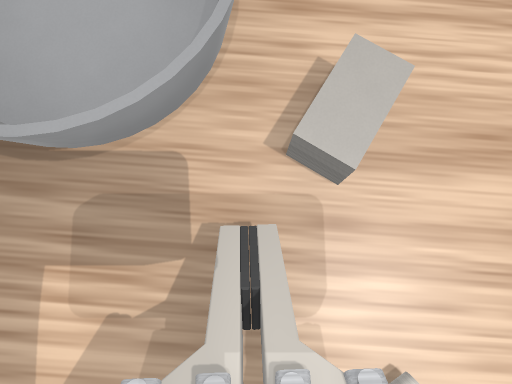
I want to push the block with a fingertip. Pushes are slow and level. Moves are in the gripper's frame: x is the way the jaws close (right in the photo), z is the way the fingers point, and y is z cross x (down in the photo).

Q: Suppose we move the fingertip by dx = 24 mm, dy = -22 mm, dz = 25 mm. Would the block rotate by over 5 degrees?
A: No
